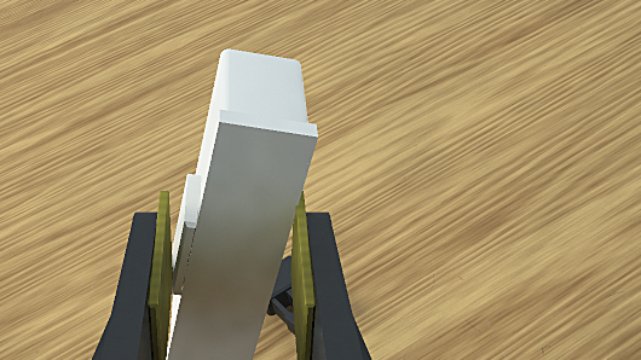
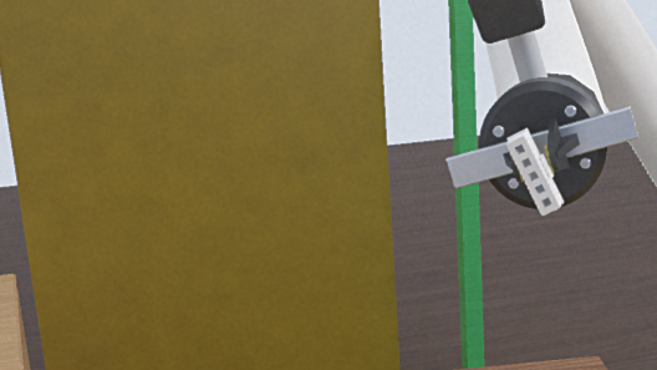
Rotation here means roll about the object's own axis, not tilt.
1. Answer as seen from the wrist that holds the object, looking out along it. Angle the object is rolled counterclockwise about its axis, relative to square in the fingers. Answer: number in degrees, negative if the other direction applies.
-11

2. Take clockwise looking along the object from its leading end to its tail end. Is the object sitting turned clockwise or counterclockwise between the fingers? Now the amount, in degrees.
counterclockwise, 11 degrees

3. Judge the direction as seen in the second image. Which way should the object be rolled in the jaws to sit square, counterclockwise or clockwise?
clockwise
